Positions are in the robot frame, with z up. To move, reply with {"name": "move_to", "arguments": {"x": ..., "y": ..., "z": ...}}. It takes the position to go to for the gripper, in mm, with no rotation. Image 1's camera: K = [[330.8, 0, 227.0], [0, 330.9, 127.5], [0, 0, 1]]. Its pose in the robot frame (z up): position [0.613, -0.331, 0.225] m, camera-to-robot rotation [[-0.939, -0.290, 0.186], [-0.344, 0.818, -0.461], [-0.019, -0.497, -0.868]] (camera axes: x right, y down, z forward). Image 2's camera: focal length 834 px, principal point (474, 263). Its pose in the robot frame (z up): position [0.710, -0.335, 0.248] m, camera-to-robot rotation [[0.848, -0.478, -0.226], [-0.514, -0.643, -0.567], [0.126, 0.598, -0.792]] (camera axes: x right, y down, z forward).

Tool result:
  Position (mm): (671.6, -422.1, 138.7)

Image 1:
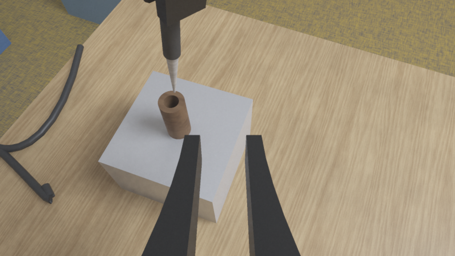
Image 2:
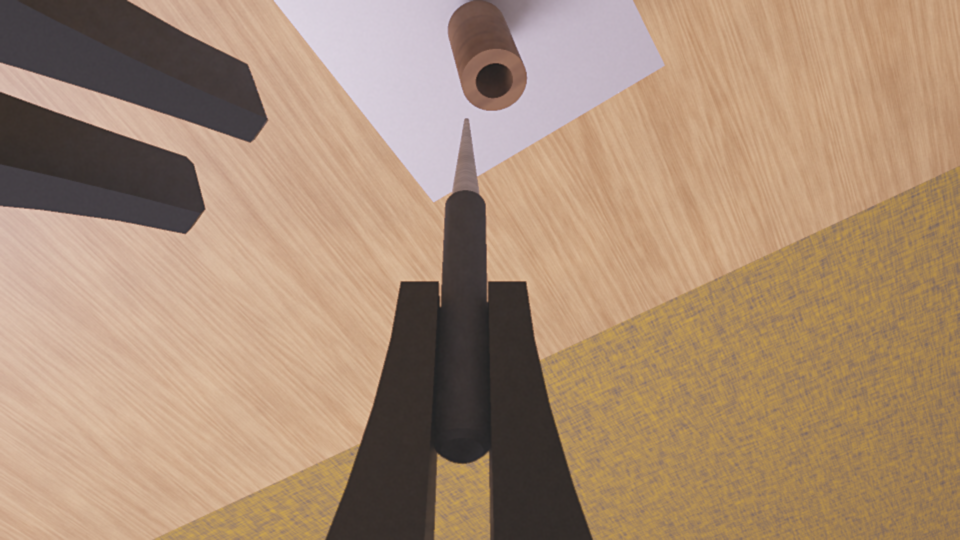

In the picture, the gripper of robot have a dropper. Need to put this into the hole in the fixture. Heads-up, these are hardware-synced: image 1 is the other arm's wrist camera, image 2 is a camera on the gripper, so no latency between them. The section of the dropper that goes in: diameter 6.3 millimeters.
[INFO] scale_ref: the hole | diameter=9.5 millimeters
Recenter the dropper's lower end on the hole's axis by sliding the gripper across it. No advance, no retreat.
{"name": "move_to", "arguments": {"x": 679.6, "y": -427.1, "z": 138.7}}
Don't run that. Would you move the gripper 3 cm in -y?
{"name": "move_to", "arguments": {"x": 671.6, "y": -452.1, "z": 138.7}}
